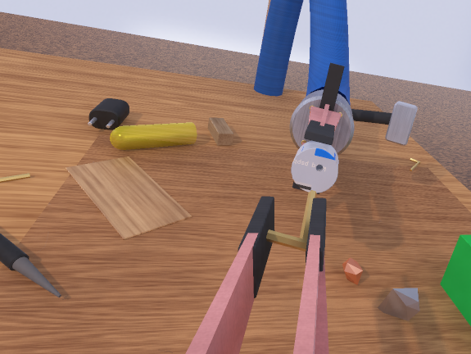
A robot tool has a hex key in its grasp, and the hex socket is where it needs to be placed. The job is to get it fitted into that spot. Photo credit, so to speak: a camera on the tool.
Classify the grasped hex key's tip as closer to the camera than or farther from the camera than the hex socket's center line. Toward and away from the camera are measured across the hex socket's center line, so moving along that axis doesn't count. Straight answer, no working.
Closer

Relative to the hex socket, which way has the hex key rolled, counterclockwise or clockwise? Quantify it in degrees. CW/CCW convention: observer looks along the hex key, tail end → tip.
Unclear from this view: probably between 11 degrees clockwise and 25 degrees counterclockwise. A closer look or another angle would help.

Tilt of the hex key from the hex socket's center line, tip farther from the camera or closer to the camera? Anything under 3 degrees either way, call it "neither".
Closer
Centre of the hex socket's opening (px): [319, 167]
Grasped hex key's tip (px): [312, 193]
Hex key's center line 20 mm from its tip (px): [308, 215]
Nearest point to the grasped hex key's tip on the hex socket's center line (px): [312, 201]
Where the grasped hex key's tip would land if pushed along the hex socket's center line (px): [319, 161]
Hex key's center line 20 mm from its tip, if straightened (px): [309, 210]
